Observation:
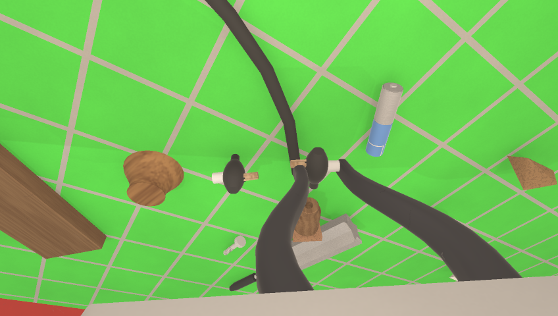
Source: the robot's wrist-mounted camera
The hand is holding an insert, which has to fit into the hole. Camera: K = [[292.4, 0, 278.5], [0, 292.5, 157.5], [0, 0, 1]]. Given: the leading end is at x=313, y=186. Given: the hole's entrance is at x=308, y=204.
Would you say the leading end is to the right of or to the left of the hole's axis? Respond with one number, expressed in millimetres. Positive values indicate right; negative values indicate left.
+1.6

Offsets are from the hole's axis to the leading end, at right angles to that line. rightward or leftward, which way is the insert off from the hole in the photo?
rightward

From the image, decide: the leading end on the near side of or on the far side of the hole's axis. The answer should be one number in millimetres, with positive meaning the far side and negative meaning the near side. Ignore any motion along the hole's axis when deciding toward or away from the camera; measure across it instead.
-7.3

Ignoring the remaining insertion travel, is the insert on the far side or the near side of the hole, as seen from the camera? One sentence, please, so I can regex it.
It is on the near side.

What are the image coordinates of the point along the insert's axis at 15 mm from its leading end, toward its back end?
x=316, y=167

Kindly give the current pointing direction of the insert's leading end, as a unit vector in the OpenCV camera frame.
[-0.01, 0.73, 0.68]

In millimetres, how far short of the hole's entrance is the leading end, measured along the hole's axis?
27.2 mm

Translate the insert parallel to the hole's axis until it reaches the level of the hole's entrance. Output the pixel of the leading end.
x=309, y=214
